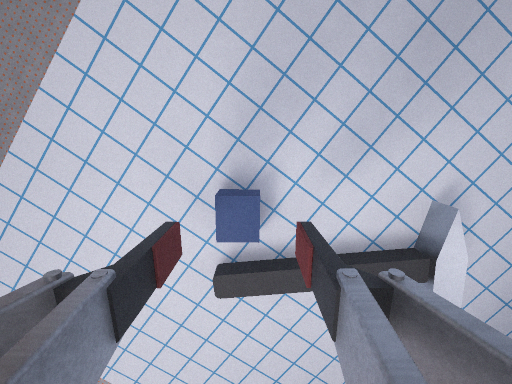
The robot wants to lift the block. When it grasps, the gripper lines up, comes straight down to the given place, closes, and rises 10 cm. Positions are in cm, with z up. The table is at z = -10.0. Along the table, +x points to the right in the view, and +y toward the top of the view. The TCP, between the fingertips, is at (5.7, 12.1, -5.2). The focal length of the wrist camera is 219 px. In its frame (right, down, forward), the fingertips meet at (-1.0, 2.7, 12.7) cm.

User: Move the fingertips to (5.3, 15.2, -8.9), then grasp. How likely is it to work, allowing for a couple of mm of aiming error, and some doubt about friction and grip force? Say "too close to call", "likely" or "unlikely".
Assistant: unlikely

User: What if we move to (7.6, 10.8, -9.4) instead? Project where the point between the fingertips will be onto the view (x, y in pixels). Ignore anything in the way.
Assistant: (267, 228)

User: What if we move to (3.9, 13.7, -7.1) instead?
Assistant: (211, 201)

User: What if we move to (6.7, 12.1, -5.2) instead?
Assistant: (256, 238)

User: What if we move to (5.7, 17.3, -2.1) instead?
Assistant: (229, 146)
